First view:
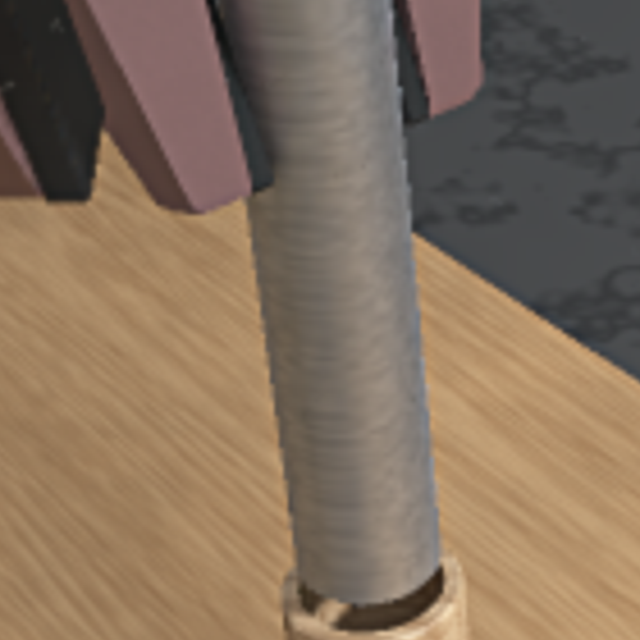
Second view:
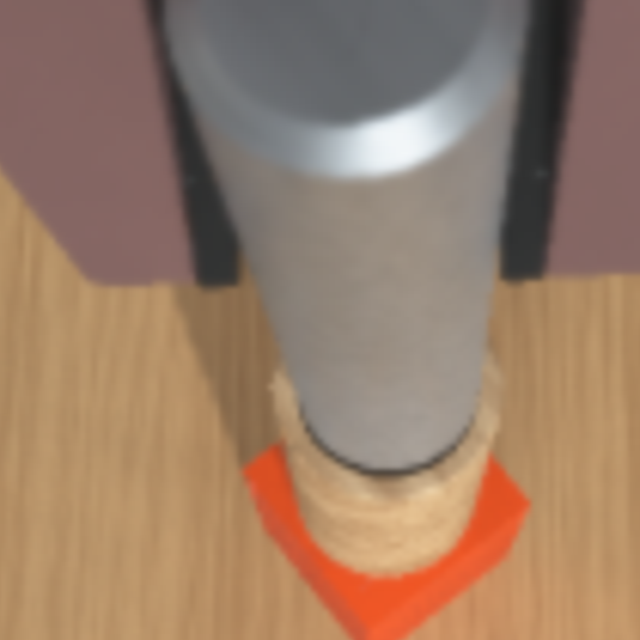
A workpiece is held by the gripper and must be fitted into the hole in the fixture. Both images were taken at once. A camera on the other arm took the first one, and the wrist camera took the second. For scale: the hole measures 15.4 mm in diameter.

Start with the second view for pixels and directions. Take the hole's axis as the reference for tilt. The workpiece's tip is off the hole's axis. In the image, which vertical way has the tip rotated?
Up
